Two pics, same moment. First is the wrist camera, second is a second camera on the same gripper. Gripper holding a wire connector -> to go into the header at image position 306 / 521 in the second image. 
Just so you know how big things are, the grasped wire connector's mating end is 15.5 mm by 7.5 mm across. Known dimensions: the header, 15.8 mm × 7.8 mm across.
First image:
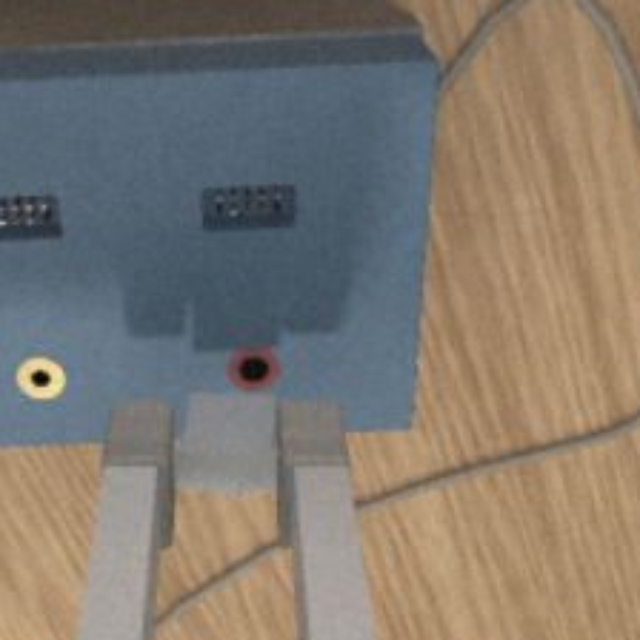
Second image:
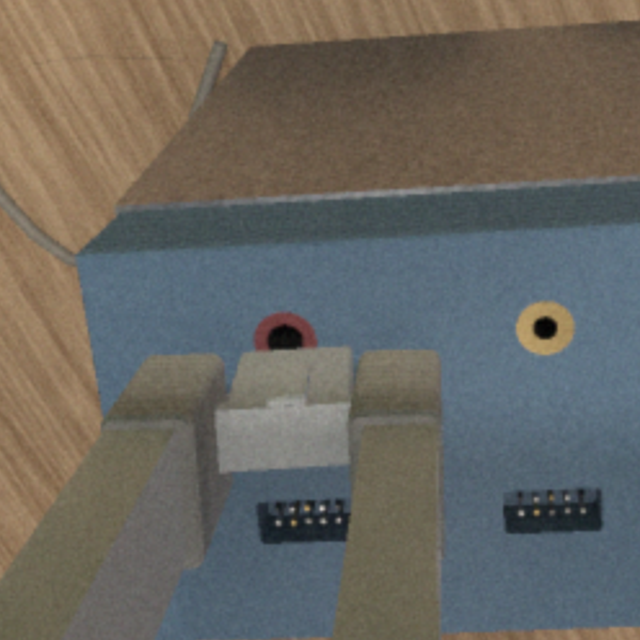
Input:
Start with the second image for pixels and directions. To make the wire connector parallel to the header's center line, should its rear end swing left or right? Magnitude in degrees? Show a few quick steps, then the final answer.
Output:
Leading end at (298, 373)
10 mm back along its center line: (292, 408)
If it were straight, that would be at (285, 413)
The difference has a component of 5.6 px right
At about 7.74 px/mm, that's 5.6 / 7.74 = 0.7 mm
Its rear end leans asin(0.7 / 10) = 4° that way, so its leading end points left
Answer: 4 degrees left
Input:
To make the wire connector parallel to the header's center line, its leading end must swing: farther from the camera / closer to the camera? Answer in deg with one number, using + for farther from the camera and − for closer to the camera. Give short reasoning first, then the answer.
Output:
Leading end at (298, 373)
10 mm back along its center line: (292, 408)
If it were straight, that would be at (285, 413)
The difference has a component of 6.6 px closer to the camera
At about 6.9 px/mm, that's 6.6 / 6.9 = 1.0 mm
Its rear end leans asin(1.0 / 10) = 6° that way, so its leading end points farther from the camera
Answer: -6
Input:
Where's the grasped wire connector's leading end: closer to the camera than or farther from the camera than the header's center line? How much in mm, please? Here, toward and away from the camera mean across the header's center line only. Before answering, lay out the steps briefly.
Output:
The second image: leading end at (298, 373), header at (306, 521)
The first image: leading end at (233, 409), header at (248, 208)
Let g be the gap along the axis, d the offset away from the second image's camera, and s the offset to the right in the second image
s ≈ -6.9 mm
In the second image it looks -18.0 mm out along the axis: 0.63 g + 0.78 d + 0.03 s = -18.0
In the first image it looks 34.8 mm out along the axis: 0.37 g - 0.86 d - 0.36 s = 34.8
Solving: g = 11.9 mm, d = -32.4 mm
Answer: 32.4 mm closer
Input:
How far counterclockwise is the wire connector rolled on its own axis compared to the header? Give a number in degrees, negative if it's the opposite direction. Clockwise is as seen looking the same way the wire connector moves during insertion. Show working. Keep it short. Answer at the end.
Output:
Across its leading end, its midline runs from (242, 376) to (353, 370)
Matched to the header, that would run from (242, 378) to (353, 368)
So it's rolled about 2° clockwise
Answer: -2
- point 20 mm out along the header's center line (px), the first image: (253, 256)
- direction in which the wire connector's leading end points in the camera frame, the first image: [0.08, -0.59, 0.80]
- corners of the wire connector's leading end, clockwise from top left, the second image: (241, 351), (352, 345), (354, 395), (244, 401)
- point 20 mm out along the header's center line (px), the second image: (284, 618)
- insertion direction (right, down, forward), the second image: [0.03, -0.23, 0.97]
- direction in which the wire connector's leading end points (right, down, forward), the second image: [-0.06, -0.16, 0.99]
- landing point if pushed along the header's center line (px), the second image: (311, 333)
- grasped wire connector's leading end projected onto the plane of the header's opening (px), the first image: (231, 375)
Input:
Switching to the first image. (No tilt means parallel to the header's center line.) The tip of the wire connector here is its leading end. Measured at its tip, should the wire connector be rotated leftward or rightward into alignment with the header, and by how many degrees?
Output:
Leftward, 6°
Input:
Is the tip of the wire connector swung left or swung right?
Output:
It's swung right.
